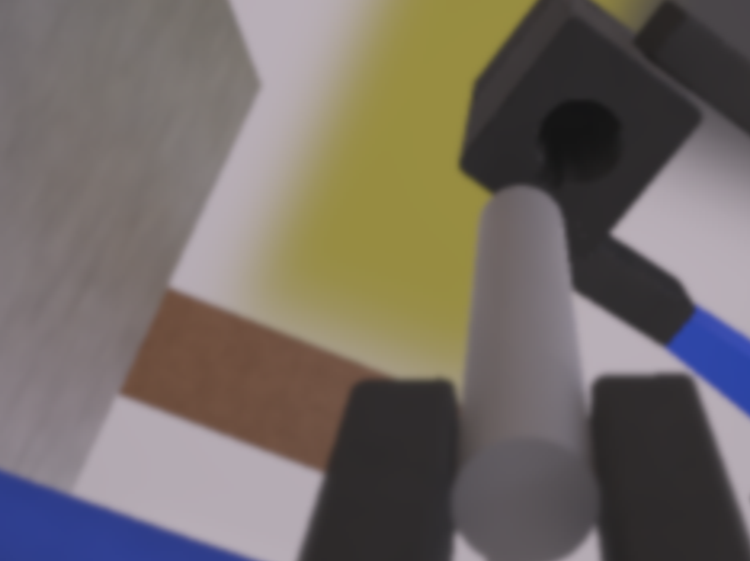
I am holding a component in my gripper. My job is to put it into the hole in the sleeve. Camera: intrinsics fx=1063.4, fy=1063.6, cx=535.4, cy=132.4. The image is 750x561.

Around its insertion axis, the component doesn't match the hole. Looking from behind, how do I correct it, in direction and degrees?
Clockwise by 24.1°
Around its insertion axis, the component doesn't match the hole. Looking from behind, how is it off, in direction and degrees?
Counter-clockwise by 24.1°
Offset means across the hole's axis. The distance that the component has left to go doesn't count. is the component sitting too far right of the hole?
no
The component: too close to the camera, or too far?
Too far
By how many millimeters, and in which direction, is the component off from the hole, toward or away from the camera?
9.2 mm away from the camera
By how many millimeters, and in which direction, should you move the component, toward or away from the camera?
9.2 mm toward the camera
